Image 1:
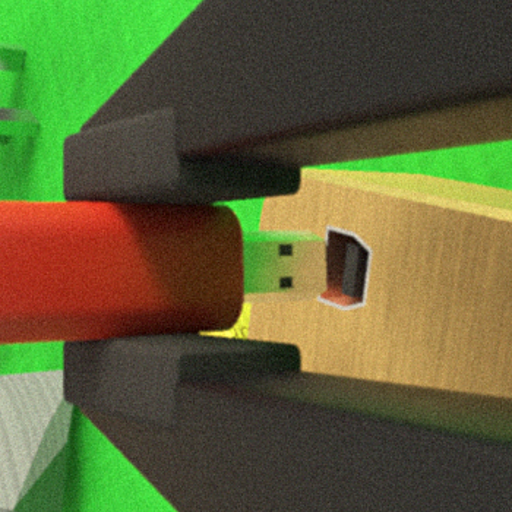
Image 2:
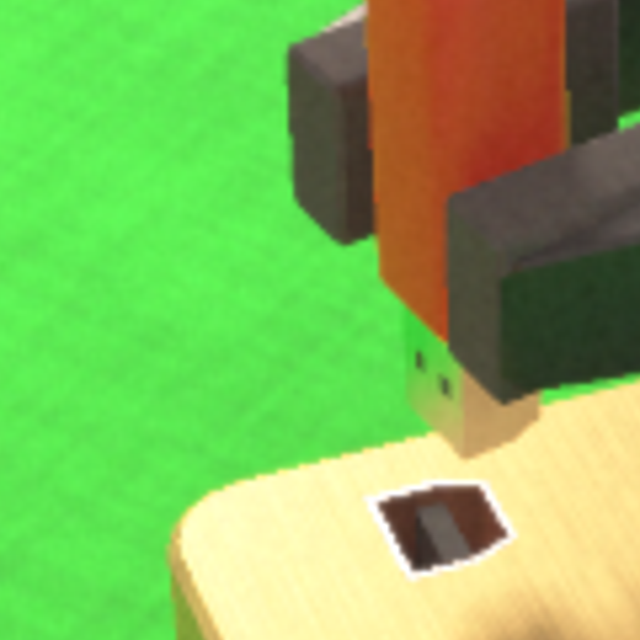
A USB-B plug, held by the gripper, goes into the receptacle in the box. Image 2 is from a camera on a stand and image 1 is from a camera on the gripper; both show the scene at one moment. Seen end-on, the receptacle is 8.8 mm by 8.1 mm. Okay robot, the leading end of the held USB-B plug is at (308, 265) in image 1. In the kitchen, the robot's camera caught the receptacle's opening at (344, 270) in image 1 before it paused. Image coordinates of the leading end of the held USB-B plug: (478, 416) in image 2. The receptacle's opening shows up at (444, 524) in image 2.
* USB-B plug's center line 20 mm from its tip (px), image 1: (154, 269)
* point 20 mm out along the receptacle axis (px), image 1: (205, 272)
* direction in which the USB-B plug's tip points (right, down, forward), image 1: [0.88, -0.02, 0.47]
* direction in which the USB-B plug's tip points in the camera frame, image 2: [0.03, 0.76, 0.65]
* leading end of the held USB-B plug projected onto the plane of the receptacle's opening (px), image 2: (480, 502)
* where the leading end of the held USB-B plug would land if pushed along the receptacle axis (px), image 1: (364, 265)

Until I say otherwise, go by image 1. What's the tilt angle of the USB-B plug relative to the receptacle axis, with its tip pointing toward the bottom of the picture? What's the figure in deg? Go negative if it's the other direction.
-1

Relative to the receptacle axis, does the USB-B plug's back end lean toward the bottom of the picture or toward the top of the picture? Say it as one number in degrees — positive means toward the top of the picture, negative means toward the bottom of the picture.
-1

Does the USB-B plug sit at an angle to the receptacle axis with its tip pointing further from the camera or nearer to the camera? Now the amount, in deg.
nearer, 1 degree

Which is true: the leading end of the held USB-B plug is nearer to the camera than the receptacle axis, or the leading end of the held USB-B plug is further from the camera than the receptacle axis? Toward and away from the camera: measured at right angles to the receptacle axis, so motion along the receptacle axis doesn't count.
nearer

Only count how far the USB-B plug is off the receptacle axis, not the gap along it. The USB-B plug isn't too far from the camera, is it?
No, it isn't.

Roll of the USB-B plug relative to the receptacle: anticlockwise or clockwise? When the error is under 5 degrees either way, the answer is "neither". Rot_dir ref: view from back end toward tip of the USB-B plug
anticlockwise

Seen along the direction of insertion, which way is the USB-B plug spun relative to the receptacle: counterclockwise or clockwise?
It's spun counterclockwise.

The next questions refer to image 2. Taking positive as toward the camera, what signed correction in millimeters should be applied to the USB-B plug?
+2.3 mm
